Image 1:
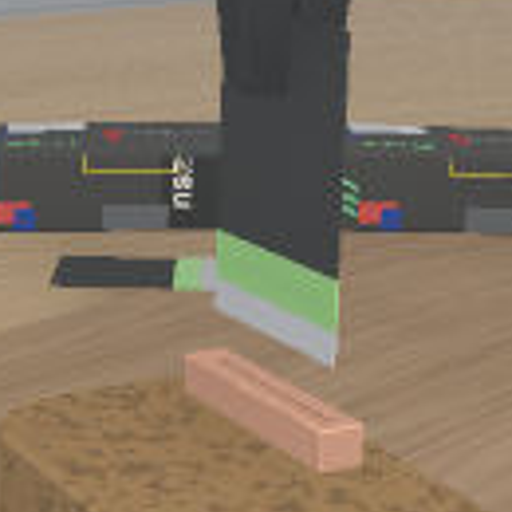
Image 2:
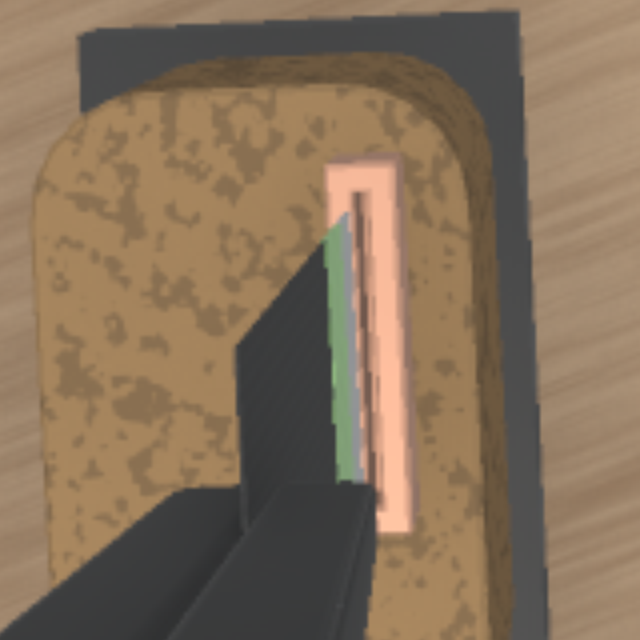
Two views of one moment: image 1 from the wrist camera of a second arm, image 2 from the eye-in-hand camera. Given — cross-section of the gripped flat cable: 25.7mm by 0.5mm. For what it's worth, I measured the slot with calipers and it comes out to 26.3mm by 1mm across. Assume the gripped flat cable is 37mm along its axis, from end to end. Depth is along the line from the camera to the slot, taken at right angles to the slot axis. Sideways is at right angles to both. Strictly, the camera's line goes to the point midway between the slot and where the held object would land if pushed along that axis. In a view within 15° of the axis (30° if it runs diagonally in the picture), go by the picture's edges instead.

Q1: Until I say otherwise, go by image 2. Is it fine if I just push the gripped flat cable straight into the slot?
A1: Yes. It's lined up and straight, so push it straight in.
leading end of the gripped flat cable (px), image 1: (272, 335)
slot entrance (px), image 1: (270, 385)
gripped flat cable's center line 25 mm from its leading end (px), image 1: (279, 125)
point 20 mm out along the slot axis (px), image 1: (276, 221)
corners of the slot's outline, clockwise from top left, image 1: (211, 355), (218, 354), (335, 419), (327, 420)
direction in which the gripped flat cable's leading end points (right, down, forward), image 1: [-0.02, 0.90, 0.44]
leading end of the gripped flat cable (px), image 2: (355, 373)
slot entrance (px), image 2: (367, 350)
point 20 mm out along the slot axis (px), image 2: (322, 431)
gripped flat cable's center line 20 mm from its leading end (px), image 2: (306, 462)
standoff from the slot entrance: 6.2 mm
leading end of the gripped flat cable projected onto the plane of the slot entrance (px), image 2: (367, 350)
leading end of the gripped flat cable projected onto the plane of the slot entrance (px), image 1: (270, 385)
